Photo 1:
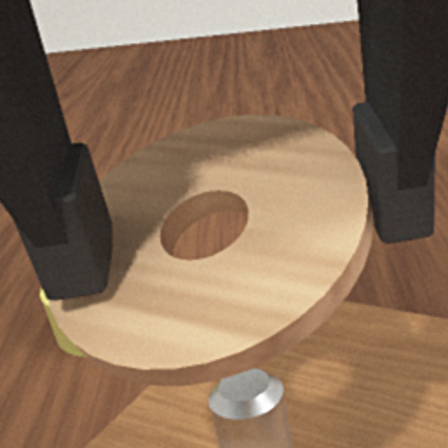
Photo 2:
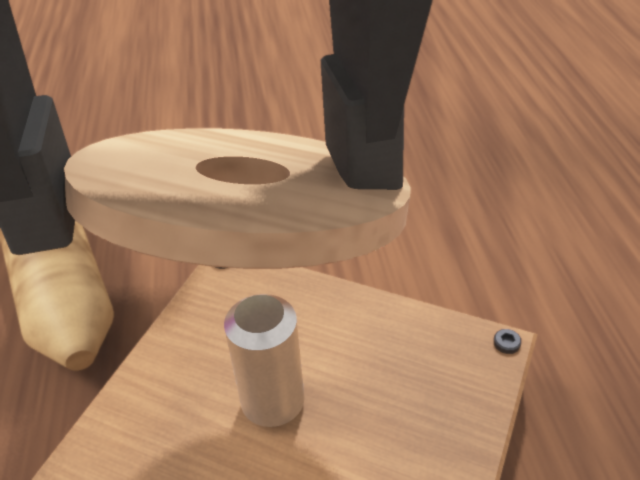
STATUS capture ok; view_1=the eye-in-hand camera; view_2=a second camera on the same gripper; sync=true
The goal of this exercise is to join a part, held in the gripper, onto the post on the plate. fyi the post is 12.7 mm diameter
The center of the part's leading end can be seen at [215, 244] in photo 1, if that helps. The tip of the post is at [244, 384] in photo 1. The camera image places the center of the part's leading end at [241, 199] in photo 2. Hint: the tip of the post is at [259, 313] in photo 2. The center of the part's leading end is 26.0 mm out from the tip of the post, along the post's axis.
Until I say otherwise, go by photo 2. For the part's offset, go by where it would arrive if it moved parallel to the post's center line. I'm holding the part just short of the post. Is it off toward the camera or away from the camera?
It's off toward the camera.

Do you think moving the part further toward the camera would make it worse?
Yes

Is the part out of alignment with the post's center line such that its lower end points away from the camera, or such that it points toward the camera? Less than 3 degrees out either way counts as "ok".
Toward
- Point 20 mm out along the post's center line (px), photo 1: [223, 281]
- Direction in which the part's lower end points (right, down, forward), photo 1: [0.21, 0.60, 0.77]
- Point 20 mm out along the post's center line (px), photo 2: [245, 227]
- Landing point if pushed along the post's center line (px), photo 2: [259, 316]
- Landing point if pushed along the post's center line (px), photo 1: [243, 381]

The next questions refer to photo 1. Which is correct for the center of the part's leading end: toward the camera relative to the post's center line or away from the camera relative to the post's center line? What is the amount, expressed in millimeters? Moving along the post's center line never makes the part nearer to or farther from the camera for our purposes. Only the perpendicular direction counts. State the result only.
1 mm away
